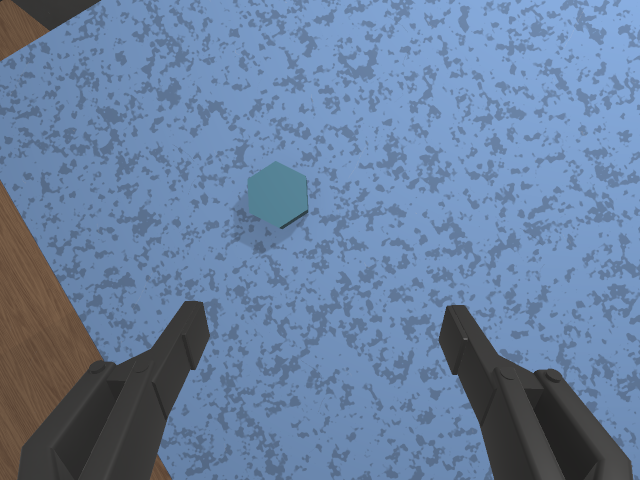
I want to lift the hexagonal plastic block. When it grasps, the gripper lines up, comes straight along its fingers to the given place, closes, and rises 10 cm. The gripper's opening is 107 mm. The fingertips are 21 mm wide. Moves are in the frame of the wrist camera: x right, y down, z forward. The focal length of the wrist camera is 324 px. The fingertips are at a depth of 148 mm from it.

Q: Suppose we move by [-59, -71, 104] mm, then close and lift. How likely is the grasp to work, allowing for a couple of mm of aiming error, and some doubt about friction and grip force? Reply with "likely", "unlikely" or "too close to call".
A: likely

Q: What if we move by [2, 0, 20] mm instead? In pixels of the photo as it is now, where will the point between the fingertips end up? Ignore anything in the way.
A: [327, 311]

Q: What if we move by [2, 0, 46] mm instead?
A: [326, 301]

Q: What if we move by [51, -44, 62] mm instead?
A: [401, 229]

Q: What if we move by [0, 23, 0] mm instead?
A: [323, 370]
